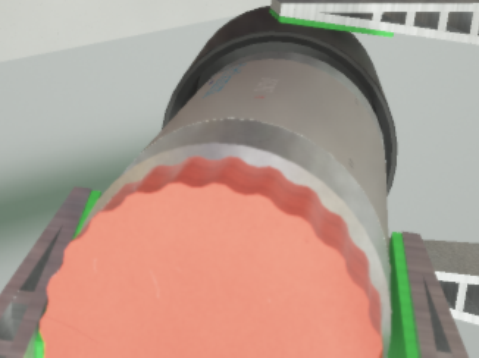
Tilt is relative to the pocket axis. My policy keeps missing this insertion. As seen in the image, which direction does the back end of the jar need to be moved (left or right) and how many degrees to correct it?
Right, 4 degrees
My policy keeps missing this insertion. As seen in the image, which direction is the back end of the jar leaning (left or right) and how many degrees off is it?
Left, 4 degrees
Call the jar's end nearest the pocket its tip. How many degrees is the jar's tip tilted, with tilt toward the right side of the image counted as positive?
4°
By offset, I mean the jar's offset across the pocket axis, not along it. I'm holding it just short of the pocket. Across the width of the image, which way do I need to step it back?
To the left.
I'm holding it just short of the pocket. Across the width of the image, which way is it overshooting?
To the right.
